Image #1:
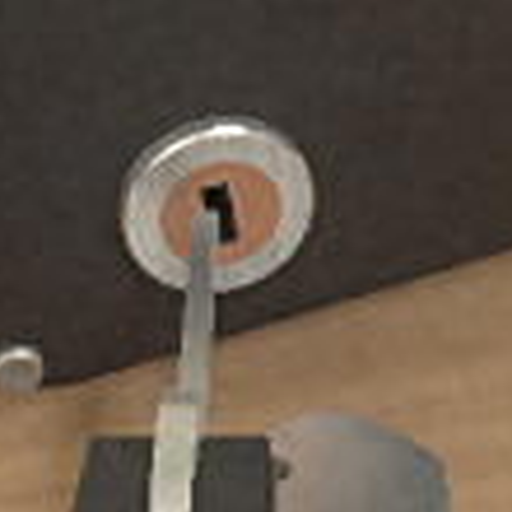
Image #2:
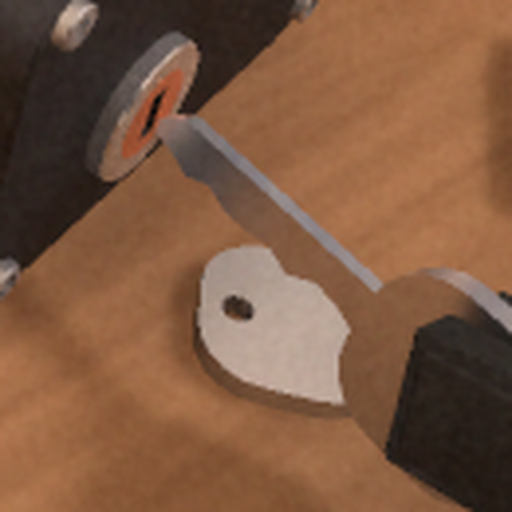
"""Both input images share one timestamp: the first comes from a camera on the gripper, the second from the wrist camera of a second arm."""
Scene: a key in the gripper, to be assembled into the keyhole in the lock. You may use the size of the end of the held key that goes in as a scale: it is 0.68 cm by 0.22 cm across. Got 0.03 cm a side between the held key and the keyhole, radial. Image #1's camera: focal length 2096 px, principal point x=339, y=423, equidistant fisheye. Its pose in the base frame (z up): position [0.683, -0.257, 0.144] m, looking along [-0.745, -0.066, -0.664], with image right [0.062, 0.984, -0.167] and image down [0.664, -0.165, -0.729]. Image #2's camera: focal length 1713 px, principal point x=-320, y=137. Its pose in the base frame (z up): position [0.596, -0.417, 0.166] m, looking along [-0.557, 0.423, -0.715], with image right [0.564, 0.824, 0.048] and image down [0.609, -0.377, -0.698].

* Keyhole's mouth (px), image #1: x=220, y=214
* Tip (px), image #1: x=207, y=221
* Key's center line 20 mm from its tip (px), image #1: x=197, y=350
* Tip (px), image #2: x=163, y=123
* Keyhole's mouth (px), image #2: x=152, y=114
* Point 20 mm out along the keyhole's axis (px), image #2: x=297, y=201
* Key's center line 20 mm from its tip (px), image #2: x=282, y=233
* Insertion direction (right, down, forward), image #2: [-0.72, -0.52, 0.46]
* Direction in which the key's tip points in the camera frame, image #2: [-0.51, -0.63, 0.58]
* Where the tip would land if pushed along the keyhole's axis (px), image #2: x=147, y=113
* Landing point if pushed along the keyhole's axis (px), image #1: x=202, y=209

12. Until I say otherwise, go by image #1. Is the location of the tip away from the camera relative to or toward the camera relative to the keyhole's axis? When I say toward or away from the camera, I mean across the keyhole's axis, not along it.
Toward

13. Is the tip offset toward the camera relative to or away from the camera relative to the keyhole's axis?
Toward

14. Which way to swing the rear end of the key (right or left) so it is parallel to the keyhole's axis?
Right

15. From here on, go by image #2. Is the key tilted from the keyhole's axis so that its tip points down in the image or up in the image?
Up
